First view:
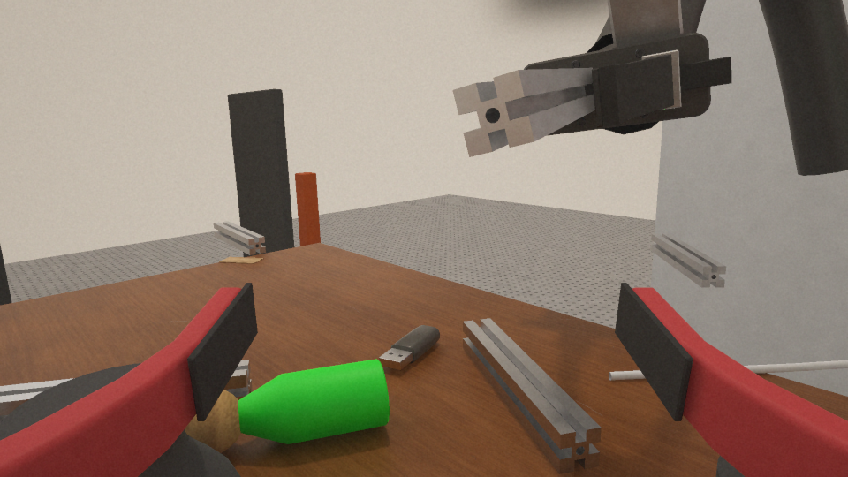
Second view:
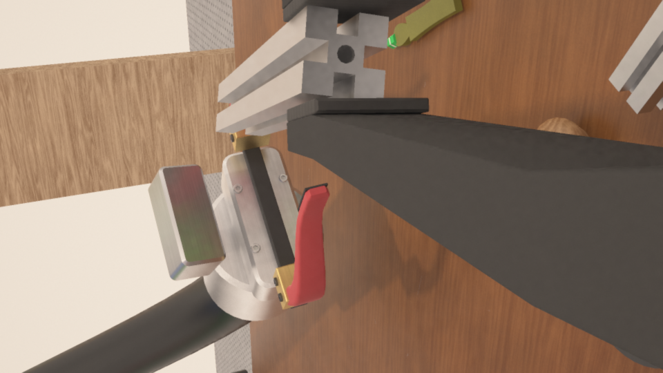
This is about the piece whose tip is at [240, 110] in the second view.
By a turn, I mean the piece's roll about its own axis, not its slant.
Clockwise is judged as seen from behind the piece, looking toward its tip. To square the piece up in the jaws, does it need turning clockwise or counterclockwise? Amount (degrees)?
6.2 degrees counterclockwise
